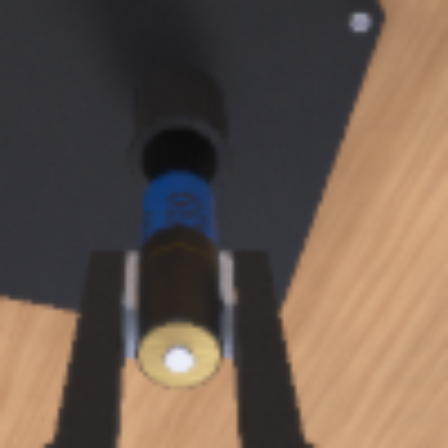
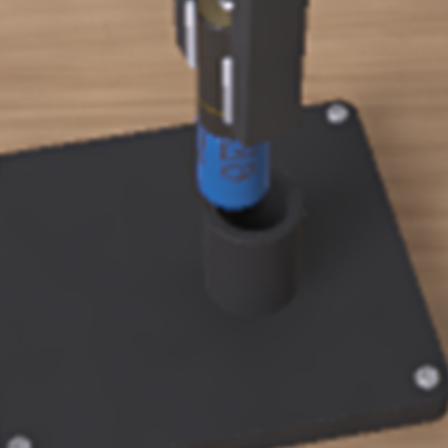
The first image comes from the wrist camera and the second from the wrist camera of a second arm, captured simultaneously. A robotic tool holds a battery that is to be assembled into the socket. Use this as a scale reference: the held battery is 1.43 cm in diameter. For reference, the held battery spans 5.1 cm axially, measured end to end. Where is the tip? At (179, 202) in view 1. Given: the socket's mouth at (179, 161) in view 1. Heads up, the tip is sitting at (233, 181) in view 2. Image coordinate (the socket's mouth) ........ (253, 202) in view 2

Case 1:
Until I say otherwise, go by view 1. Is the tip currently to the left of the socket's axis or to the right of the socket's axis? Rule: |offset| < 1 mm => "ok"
ok
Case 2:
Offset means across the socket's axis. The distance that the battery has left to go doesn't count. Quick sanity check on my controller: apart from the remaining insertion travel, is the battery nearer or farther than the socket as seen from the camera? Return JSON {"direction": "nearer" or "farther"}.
{"direction": "farther"}
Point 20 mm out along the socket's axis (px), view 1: (179, 210)
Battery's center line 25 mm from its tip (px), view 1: (179, 271)
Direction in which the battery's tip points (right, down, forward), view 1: [0.00, -0.54, 0.84]
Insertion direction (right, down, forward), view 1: [0.00, -0.54, 0.84]
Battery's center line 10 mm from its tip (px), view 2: (233, 149)
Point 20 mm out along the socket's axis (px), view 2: (253, 139)
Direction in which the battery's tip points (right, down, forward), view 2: [0.04, 0.63, 0.78]
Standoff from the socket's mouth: 9 mm
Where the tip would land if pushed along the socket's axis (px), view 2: (233, 209)
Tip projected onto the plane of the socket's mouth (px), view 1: (179, 180)
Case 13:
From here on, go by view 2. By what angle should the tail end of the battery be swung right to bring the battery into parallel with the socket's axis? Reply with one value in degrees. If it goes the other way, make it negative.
0
